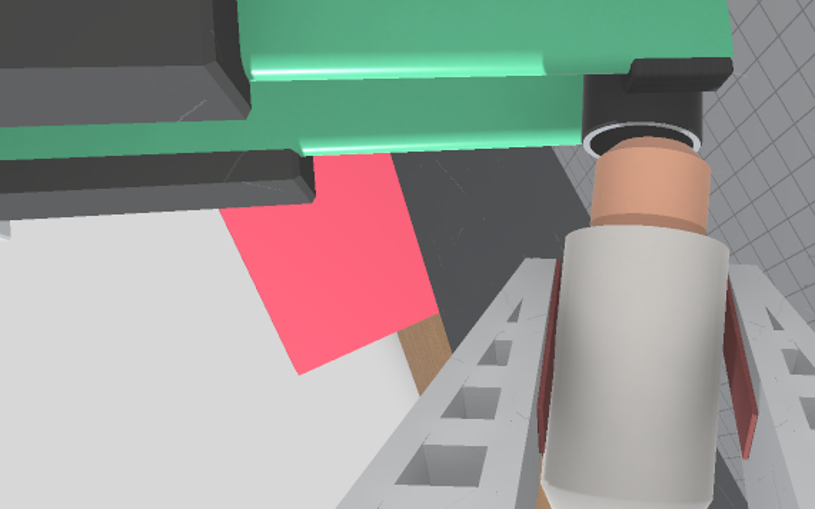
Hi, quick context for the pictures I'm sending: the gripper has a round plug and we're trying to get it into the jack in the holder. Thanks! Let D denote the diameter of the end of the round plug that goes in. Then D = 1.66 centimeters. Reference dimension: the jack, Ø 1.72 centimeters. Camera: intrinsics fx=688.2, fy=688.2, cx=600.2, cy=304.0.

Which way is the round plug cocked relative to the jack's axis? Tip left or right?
Right
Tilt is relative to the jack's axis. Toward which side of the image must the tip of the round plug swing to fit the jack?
Left
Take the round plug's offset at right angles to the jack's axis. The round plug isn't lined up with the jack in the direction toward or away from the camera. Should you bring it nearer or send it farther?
Farther
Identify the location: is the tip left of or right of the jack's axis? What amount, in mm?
Right, 2.0 mm
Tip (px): (654, 152)
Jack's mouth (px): (641, 145)
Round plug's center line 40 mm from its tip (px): (630, 433)
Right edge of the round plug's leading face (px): (694, 155)
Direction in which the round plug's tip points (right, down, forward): [0.09, -0.99, 0.15]
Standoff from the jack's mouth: 6.4 mm
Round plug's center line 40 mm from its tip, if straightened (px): (648, 434)
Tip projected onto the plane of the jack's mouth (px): (655, 110)
